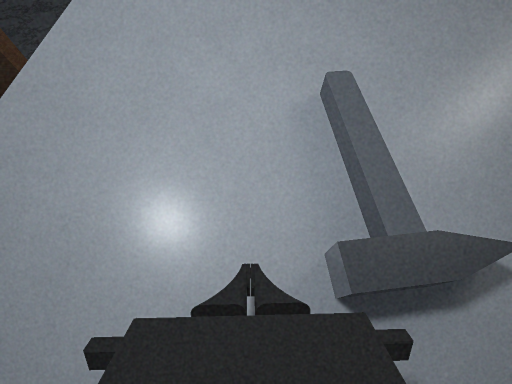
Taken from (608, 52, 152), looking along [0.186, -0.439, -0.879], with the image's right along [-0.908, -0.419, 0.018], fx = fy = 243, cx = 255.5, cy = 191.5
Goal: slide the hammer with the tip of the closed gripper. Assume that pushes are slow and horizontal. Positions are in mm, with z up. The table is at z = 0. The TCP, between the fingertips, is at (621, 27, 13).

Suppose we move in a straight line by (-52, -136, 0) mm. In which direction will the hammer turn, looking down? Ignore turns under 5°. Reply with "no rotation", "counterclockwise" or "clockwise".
clockwise

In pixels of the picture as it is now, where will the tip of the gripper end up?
(388, 130)
